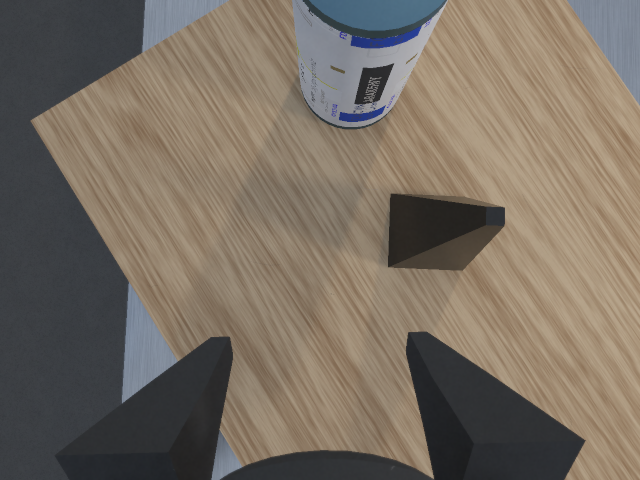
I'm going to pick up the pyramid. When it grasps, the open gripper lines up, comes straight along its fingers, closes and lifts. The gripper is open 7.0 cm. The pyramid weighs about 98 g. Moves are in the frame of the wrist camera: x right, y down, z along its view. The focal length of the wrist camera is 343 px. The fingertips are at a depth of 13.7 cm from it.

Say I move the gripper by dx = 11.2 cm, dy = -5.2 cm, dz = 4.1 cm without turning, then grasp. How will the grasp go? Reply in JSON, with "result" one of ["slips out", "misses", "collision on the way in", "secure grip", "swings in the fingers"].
{"result": "collision on the way in"}

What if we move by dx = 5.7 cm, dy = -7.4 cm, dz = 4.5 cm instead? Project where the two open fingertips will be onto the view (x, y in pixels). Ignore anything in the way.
(361, 180) and (493, 177)

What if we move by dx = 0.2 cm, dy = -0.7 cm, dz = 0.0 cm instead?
(237, 329) and (412, 324)
